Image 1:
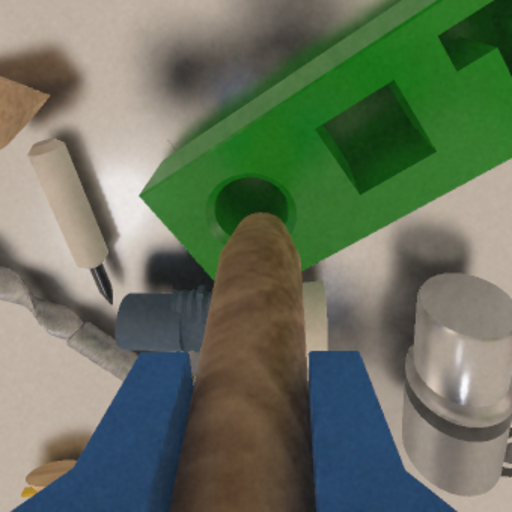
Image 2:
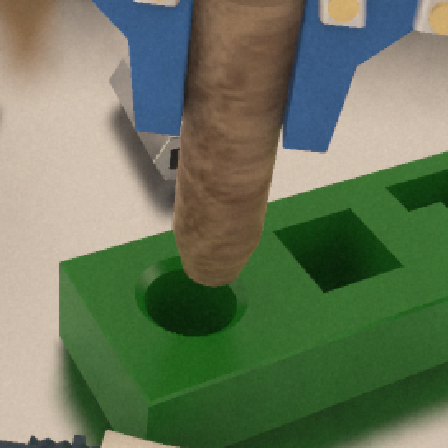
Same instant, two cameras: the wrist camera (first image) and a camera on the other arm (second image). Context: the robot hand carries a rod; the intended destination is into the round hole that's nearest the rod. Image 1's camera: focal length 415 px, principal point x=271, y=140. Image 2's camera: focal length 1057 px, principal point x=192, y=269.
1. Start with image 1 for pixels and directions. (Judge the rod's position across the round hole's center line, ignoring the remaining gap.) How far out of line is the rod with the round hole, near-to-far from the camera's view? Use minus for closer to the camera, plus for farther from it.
-0.7 mm
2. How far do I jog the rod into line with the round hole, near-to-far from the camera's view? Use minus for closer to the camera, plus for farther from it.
+0.7 mm
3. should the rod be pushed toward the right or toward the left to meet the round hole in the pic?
toward the left
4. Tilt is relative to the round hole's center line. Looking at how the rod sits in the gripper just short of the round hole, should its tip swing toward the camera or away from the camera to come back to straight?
Its tip should swing 4° away from the camera.
